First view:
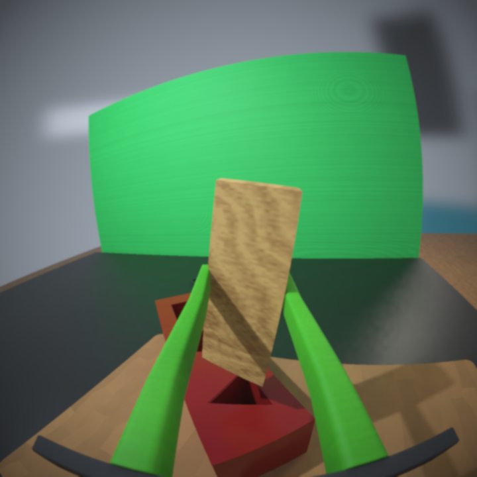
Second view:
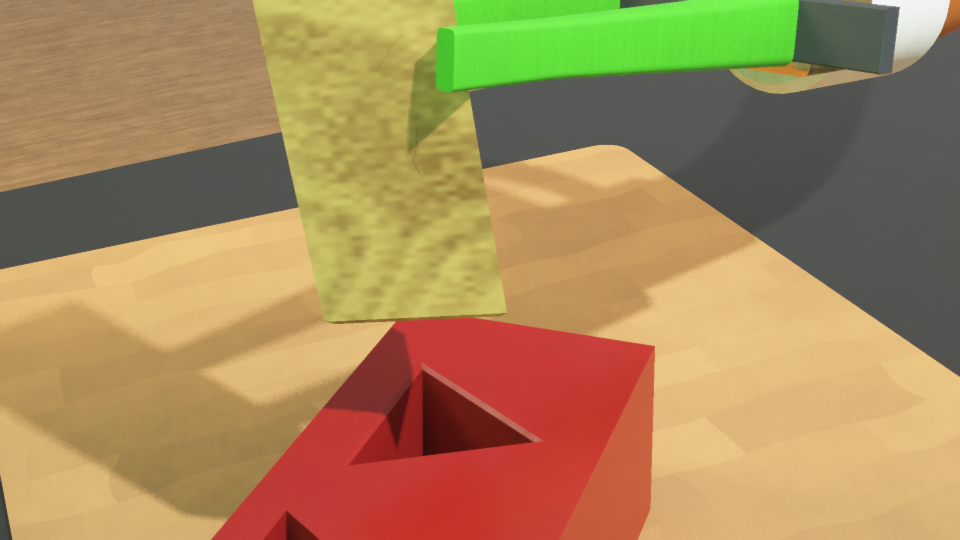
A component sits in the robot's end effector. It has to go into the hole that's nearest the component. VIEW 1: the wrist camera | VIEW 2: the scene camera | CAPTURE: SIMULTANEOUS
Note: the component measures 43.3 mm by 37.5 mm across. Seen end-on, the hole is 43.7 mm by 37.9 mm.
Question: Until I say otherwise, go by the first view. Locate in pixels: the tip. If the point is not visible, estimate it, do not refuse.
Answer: [240, 362]
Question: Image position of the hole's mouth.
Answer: [242, 390]
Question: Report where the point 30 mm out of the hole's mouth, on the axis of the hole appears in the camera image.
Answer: [239, 362]
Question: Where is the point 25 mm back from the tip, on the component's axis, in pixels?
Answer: [245, 332]
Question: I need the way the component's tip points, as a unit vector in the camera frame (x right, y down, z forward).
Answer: [-0.11, 0.97, 0.23]
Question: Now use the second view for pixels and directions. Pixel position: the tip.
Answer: [431, 300]
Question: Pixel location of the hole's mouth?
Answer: [435, 420]
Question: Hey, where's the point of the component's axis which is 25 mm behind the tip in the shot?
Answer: [411, 197]
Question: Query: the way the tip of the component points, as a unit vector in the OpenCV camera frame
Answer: [0.17, 0.93, 0.33]
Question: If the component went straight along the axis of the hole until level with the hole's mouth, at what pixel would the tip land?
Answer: [438, 415]
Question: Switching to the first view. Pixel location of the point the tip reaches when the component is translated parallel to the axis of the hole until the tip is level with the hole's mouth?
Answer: [243, 392]
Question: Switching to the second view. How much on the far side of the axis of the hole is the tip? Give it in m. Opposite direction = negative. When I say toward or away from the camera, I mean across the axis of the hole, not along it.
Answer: 0.002
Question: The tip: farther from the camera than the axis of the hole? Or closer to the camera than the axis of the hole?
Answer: farther
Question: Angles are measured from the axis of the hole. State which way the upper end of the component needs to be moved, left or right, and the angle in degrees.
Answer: Right, 7 degrees
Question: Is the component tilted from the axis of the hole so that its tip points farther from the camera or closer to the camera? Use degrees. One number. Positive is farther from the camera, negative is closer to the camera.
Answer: -9
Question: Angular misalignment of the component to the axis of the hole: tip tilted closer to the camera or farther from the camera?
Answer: closer
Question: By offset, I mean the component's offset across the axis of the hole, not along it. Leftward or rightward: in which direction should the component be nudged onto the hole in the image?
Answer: Leftward
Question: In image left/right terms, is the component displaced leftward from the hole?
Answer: No
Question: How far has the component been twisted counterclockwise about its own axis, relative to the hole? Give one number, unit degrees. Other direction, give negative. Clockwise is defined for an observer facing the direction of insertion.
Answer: -25
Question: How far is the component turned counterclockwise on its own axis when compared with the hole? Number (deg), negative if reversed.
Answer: -25
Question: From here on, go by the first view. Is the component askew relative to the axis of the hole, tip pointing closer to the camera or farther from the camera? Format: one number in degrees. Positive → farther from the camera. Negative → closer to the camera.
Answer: 1
